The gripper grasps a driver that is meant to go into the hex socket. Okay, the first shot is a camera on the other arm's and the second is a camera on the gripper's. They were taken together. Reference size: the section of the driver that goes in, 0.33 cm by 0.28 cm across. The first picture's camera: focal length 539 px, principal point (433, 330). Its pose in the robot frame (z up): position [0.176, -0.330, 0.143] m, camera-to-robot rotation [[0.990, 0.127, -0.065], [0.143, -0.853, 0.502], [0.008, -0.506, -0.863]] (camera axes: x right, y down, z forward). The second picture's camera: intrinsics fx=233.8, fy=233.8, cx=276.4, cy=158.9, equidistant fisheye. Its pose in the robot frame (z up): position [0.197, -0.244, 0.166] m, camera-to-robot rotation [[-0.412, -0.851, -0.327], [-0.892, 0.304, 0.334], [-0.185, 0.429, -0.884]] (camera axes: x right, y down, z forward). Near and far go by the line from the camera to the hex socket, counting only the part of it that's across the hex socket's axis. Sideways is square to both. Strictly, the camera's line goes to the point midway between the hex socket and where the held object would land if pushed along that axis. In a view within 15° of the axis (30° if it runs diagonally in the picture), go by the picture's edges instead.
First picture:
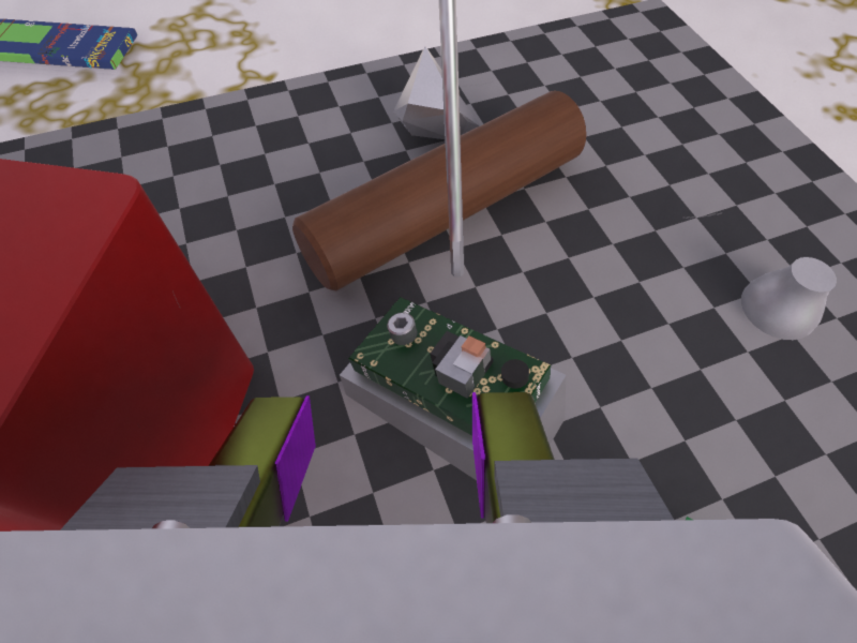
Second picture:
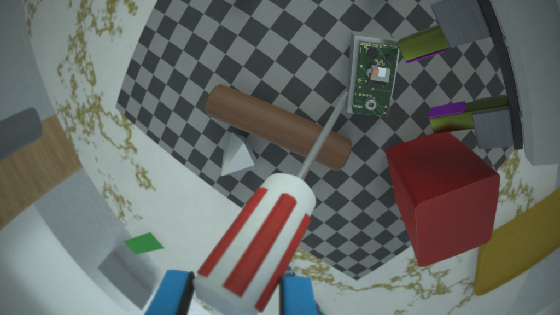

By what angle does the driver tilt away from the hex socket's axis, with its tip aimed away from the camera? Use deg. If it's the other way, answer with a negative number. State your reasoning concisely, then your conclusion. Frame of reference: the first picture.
If it were straight, the driver would be seen about 42° from end-on
It's seen about 59° from end-on
Its tail end leans 59 - 42 = 17° farther from the camera, so its tip points closer to the camera
So: -17
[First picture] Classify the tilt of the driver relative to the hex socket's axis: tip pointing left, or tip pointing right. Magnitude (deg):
7 deg left
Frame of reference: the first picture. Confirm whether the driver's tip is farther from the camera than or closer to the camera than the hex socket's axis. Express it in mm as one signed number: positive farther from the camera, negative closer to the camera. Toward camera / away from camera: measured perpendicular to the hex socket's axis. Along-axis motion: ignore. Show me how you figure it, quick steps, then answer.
The first picture: tip at (457, 274), hex socket at (400, 322)
The second picture: tip at (346, 94), hex socket at (371, 105)
Let g be the gap along the axis, d the offset away from the first picture's camera, and s the offset to the right in the first picture
s ≈ 16.8 mm
In the first picture it looks 7.3 mm out along the axis: 0.62 g + 0.78 d - 0.08 s = 7.3
In the second picture it looks -10.3 mm across the axis (right is positive): -0.98 d - 0.22 s = -10.3
Solving: g = 5.5 mm, d = 6.7 mm
So: 6.7
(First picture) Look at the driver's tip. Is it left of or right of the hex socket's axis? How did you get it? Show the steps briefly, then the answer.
Tip at (457, 274), hex socket at (400, 322)
Gap along the axis ≈ 5.3 mm
Pushed straight in, it lands at (459, 288)
Its miss has a component of 65.6 px right
Scale that way ≈ 3.91 px/mm
Offset = 65.6 / 3.91 = 16.8 mm
So: right
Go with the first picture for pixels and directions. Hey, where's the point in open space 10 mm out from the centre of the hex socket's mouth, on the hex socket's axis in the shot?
(392, 297)
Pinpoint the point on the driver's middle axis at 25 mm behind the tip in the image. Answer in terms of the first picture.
(454, 178)
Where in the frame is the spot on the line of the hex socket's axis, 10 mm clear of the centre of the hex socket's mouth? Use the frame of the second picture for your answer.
(374, 112)
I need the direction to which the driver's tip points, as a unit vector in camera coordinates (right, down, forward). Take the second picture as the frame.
[0.45, -0.61, 0.65]
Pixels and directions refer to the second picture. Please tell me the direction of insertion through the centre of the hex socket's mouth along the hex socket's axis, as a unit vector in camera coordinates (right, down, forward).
[0.18, -0.58, 0.79]
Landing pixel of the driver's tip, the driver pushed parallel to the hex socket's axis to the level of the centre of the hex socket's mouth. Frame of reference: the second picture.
(345, 91)
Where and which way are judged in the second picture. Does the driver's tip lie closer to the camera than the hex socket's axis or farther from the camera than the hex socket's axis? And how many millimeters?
13.8 mm closer
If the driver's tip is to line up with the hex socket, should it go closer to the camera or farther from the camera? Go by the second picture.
farther
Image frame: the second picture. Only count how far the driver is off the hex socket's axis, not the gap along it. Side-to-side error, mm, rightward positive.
-11.7 mm
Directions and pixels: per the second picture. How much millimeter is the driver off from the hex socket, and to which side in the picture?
11.7 mm to the left
